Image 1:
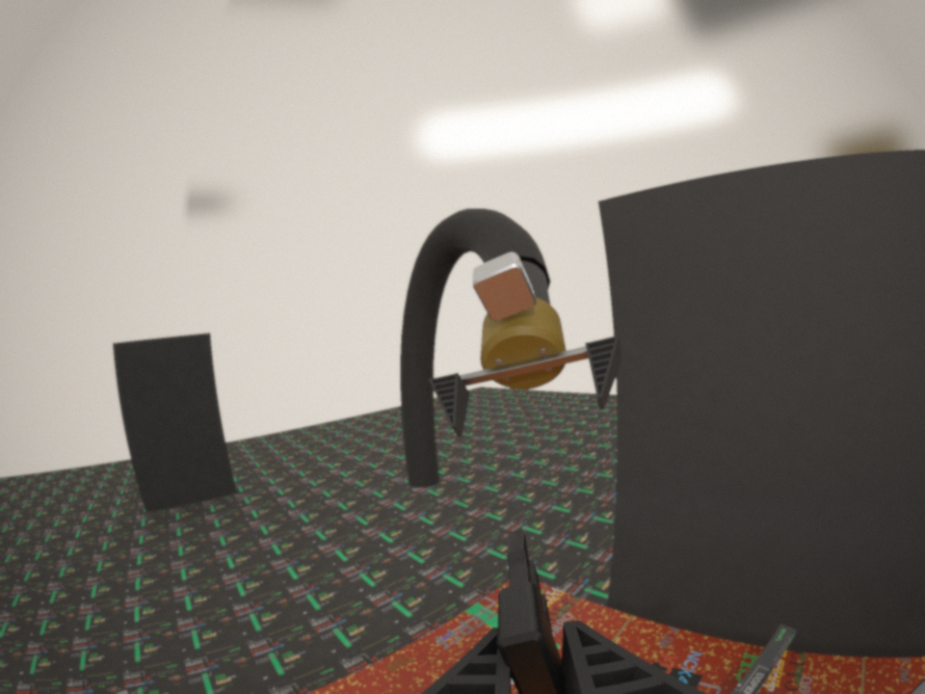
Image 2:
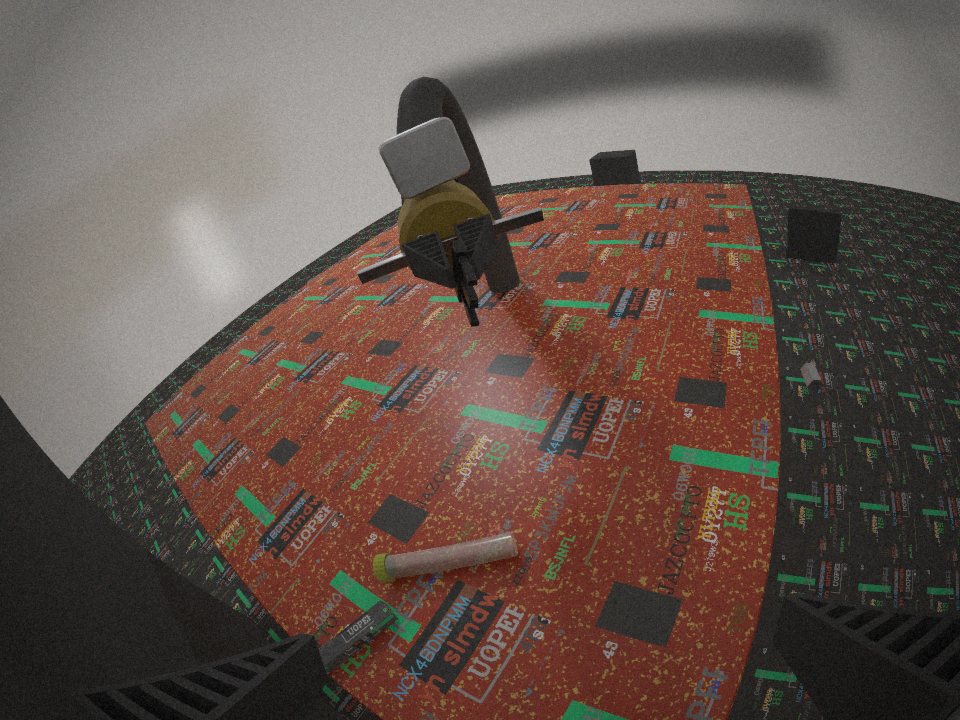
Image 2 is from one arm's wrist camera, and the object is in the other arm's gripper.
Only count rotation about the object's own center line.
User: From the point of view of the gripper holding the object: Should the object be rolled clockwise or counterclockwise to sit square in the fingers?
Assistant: Clockwise

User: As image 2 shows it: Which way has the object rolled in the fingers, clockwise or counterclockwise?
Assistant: Clockwise

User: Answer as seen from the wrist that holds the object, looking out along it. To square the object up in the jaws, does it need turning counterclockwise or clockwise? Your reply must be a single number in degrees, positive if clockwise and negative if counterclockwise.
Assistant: 14

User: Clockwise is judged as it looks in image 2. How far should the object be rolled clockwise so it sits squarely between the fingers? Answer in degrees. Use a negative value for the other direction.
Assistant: -14
